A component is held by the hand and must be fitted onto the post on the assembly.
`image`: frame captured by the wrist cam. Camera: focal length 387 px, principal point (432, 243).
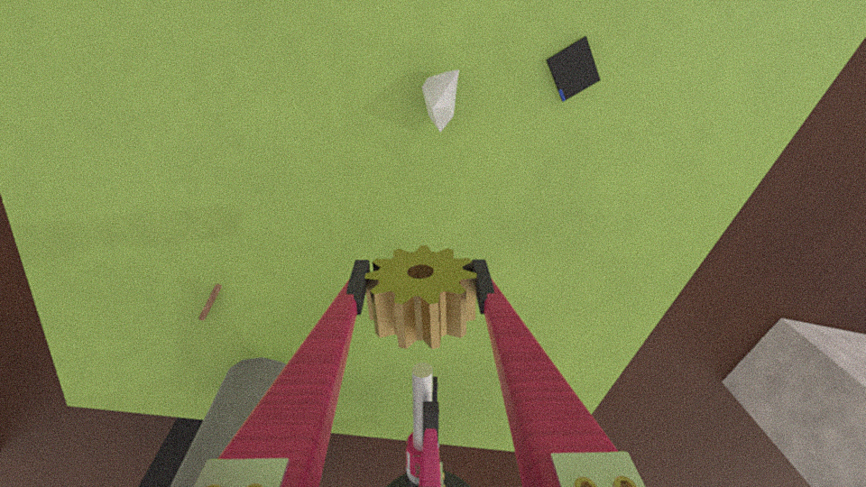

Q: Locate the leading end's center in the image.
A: (422, 312)
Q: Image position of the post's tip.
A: (422, 370)
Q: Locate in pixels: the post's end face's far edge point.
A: (422, 362)
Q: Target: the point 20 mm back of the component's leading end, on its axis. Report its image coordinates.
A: (420, 274)
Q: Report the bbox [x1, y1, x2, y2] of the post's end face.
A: [412, 362, 432, 377]
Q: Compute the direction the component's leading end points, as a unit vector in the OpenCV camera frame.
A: [0.03, 0.89, 0.46]
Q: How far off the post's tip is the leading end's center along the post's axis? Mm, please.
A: 30.0 mm
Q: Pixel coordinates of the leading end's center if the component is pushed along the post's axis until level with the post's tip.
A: (422, 363)
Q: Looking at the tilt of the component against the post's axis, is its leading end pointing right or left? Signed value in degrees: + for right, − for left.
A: 3
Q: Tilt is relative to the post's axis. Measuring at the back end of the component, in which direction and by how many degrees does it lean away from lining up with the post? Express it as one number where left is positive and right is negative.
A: +3°
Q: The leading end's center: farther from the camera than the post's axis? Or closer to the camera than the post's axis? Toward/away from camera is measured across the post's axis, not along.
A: Farther
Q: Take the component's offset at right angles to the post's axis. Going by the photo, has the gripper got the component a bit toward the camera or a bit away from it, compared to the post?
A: A bit away from the camera, 4.0 mm.
